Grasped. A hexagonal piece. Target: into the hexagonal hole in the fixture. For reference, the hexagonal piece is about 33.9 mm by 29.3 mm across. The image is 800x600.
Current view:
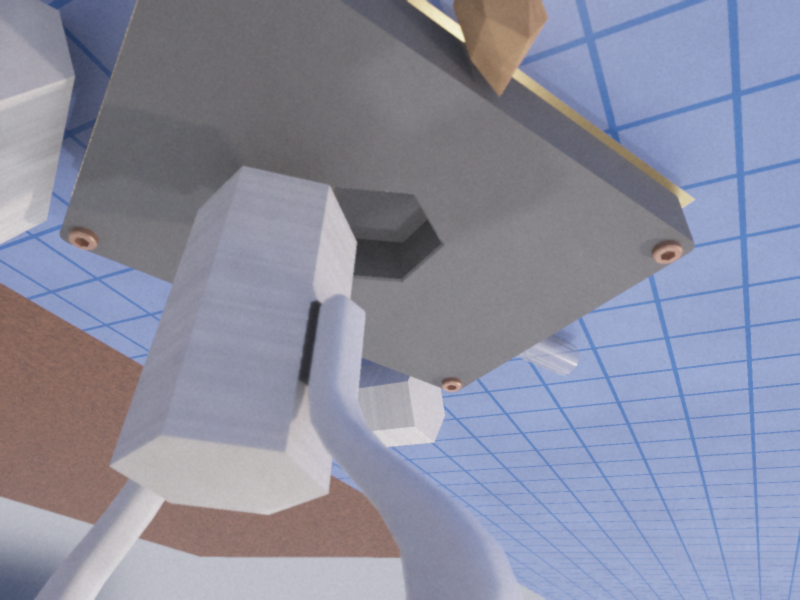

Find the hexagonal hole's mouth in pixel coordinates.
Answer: (370, 238)
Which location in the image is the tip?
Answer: (279, 226)
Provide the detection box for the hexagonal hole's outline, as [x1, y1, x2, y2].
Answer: [302, 189, 438, 280]
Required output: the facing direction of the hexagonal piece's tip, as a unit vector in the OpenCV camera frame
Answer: [0.04, -0.79, 0.61]
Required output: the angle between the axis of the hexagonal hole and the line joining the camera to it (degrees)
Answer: 47.0 degrees
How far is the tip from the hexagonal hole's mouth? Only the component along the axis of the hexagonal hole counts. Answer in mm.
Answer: 10.7 mm
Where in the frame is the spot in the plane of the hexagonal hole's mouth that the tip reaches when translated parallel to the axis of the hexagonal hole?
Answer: (287, 192)
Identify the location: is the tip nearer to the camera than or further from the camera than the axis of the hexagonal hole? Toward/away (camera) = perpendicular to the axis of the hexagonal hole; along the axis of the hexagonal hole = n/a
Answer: nearer
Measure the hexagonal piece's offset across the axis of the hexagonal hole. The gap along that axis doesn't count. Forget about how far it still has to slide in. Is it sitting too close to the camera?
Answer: Yes
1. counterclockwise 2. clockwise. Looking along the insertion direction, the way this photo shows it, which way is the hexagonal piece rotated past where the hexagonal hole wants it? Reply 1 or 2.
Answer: 2
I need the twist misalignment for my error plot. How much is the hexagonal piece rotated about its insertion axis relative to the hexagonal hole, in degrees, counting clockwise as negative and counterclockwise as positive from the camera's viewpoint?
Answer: -9.9°
